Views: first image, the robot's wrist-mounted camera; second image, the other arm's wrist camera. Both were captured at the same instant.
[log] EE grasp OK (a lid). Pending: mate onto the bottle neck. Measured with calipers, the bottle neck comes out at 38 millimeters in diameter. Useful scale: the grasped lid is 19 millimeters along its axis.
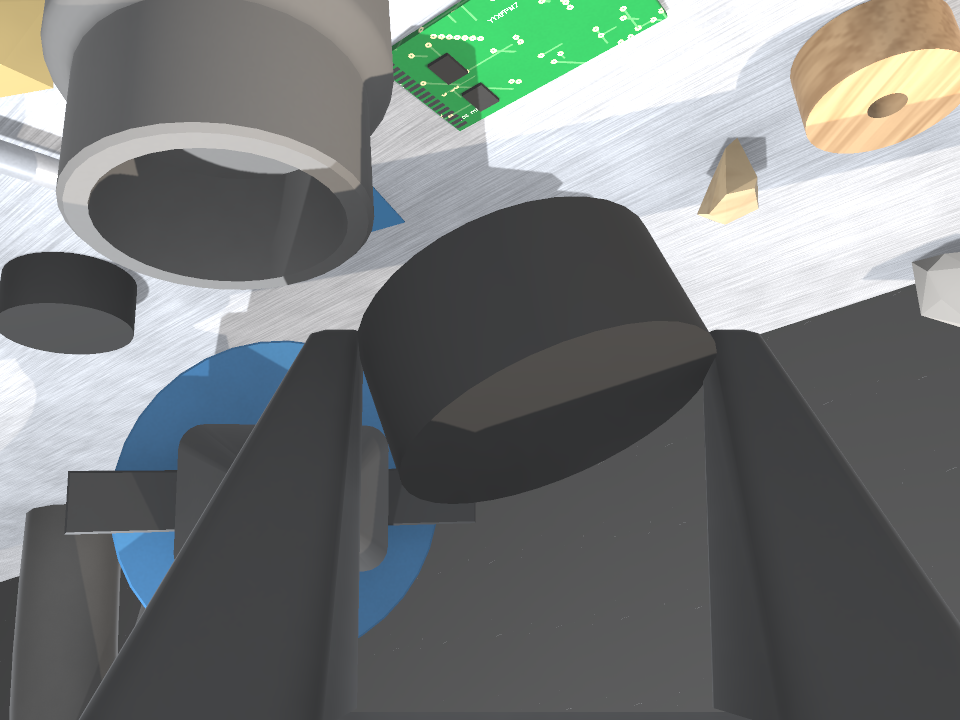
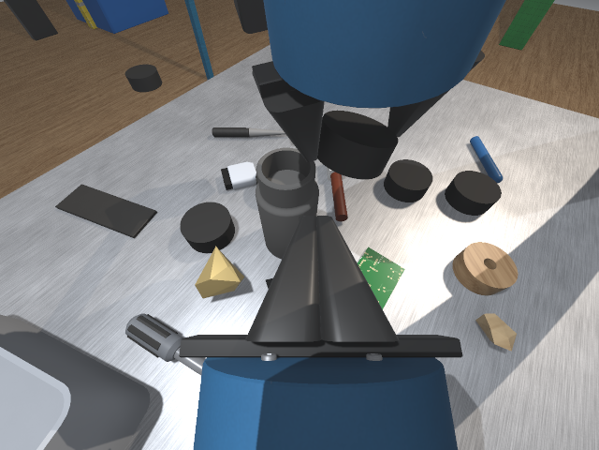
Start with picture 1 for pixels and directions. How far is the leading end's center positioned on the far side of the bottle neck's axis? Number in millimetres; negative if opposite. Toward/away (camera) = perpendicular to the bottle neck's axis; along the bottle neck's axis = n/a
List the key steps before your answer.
Picture 1: leading end at (506, 306), bottle neck at (223, 224)
Picture 2: leading end at (348, 158), bottle neck at (286, 166)
Let g be the gap along the axis, d the offset away from picture 1's camera, and s the offset to the right in picture 1
s ≈ 36.7 mm
In picture 1 it looks 8.4 mm out along the axis: 0.85 g + 0.51 d - 0.1 s = 8.4
In picture 2 it looks 3.5 mm out along the axis: 0.73 g - 0.68 d + 0.09 s = 3.5
Solving: g = 8.7 mm, d = 9.1 mm
Final answer: +9.1
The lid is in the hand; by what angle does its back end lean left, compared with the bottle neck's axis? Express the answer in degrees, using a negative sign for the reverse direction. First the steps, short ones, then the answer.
Leading end at (506, 306)
10 mm back along its center line: (534, 365)
If it were straight, that would be at (514, 373)
The difference has a component of 18.0 px right
At about 7.35 px/mm, that's 18.0 / 7.35 = 2.4 mm
Its back end leans asin(2.4 / 10) = 14° that way, so its leading end points left
Final answer: -14
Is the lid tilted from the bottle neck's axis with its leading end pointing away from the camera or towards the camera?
Away
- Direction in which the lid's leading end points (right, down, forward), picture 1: [-0.35, -0.82, 0.46]
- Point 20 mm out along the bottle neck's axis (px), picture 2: (284, 140)
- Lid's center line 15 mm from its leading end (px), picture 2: (357, 134)
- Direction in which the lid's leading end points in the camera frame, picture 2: [-0.22, 0.70, 0.68]
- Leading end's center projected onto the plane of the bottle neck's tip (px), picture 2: (345, 169)
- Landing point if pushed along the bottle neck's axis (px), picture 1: (500, 251)
